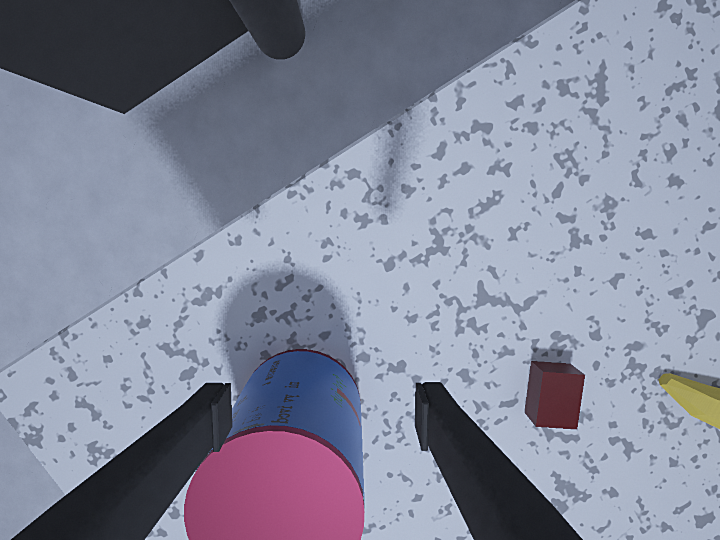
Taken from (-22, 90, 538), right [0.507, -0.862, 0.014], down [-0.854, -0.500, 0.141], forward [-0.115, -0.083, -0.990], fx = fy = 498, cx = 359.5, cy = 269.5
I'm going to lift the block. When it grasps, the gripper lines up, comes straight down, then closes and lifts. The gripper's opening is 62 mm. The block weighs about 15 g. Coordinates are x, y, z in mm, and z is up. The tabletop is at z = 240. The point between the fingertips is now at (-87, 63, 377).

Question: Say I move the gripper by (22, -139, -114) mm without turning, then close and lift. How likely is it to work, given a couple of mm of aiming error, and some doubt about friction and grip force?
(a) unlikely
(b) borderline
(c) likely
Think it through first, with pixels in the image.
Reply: Open fingertips: (507, 407) and (613, 407)
Their height above the table: 23 mm
Way in: clear.
Between the pads: nothing. They close 3 mm short of it.
Answer: a
